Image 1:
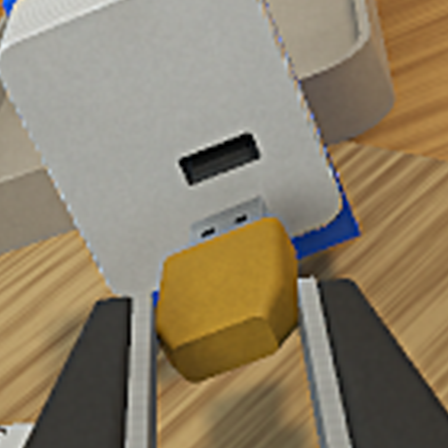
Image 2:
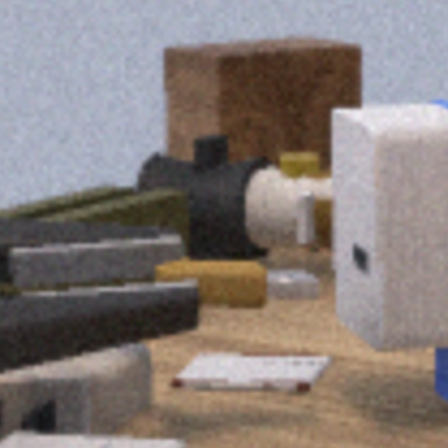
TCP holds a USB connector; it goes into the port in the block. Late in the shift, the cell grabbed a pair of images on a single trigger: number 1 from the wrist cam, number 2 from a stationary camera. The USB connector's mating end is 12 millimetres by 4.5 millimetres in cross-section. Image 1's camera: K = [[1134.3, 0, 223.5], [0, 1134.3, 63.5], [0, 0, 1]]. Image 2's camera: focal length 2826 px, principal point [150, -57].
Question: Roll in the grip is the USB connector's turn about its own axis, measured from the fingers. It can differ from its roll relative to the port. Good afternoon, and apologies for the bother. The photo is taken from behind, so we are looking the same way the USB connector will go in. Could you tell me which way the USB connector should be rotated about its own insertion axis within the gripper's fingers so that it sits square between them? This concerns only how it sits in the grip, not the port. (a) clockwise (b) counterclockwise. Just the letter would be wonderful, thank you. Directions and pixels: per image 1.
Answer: a
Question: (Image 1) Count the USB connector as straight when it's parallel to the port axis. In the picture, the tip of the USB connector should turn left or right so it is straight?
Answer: left
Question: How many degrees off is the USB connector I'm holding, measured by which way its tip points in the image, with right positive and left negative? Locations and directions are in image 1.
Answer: 5.0°
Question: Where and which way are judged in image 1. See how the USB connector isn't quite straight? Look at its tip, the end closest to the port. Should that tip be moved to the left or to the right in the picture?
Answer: Left
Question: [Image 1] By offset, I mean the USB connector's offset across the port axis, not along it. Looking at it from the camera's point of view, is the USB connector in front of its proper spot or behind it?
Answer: behind
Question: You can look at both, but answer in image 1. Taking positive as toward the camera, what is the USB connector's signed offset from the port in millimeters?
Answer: -6 mm
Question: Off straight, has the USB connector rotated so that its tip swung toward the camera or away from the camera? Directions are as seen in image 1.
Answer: Away from the camera
